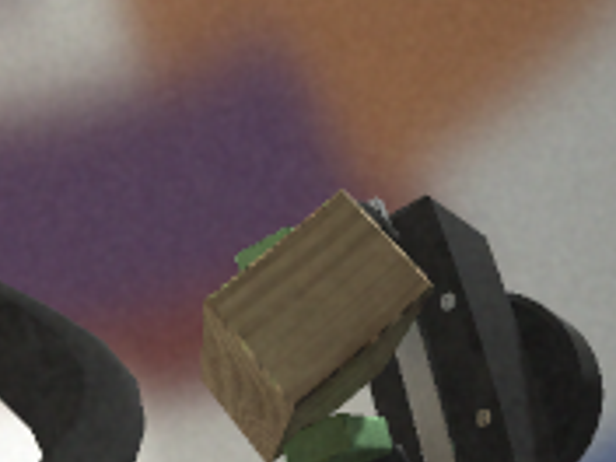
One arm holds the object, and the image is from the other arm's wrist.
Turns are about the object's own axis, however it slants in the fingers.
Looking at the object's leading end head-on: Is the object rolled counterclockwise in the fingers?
yes
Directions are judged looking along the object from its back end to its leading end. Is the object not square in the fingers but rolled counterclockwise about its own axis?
no
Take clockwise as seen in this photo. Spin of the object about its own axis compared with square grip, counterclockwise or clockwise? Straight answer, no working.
counterclockwise
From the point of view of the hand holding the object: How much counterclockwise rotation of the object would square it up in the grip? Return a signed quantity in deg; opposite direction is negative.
25
